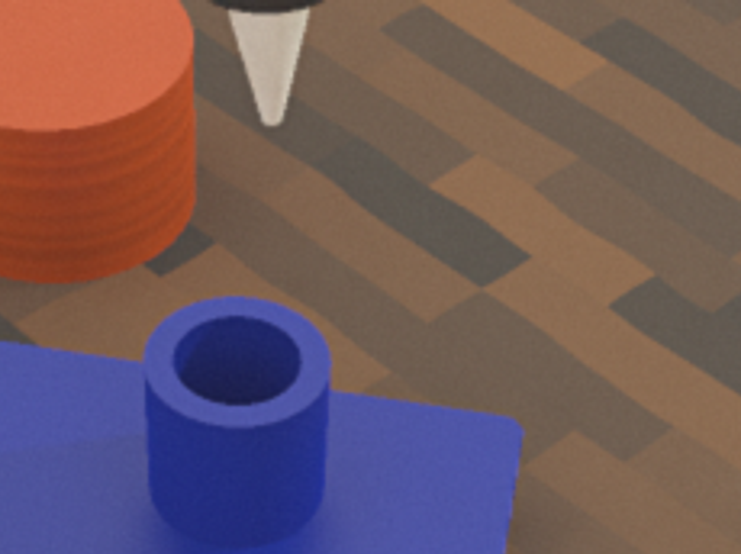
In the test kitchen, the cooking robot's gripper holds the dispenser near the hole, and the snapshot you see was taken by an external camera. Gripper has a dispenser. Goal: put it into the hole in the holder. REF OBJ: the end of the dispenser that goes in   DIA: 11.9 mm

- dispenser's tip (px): (272, 119)
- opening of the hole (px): (237, 360)
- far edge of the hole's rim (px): (238, 316)
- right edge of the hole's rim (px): (302, 361)
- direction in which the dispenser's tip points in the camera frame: [-0.01, 0.62, 0.78]
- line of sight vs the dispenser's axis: 55°
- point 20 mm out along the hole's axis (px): (237, 244)
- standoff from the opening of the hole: 38 mm
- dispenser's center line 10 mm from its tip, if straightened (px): (273, 48)
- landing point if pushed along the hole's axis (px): (267, 354)
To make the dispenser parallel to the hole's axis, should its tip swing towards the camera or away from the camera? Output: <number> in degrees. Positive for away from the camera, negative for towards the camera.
2
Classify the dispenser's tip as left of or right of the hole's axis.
right
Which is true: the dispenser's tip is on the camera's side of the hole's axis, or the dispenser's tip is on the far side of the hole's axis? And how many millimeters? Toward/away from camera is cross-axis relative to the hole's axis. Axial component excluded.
far side, 1 mm
